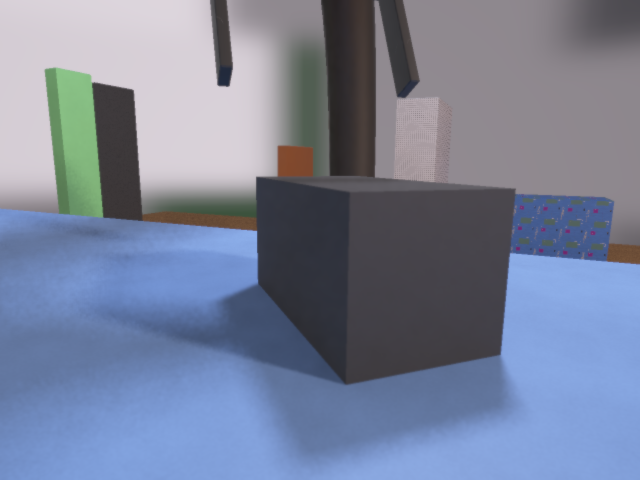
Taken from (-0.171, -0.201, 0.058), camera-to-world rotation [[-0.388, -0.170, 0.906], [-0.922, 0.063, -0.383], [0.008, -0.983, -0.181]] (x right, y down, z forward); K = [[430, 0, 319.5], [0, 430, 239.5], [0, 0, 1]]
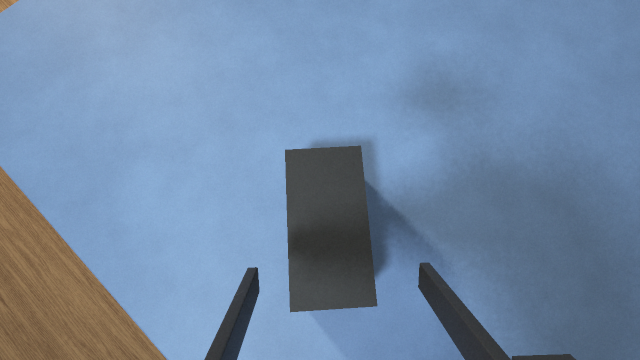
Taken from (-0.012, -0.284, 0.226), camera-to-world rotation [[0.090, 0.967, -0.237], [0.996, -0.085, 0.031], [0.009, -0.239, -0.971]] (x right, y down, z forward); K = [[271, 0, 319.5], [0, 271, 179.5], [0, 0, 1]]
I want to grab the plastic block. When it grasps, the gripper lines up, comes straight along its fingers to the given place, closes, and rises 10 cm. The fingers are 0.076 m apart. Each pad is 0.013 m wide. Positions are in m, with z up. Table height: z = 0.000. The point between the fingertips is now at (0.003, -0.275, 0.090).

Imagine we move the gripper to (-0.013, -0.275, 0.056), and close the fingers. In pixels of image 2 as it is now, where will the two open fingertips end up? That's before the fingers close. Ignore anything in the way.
(270, 245) and (394, 242)

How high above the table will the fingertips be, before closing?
0.056 m

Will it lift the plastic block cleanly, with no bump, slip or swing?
No.

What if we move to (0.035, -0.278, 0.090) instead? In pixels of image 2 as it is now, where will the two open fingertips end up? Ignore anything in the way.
(254, 355) and (423, 350)

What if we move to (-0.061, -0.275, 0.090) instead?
(254, 151) and (397, 148)

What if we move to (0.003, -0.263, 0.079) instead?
(286, 274) and (432, 270)
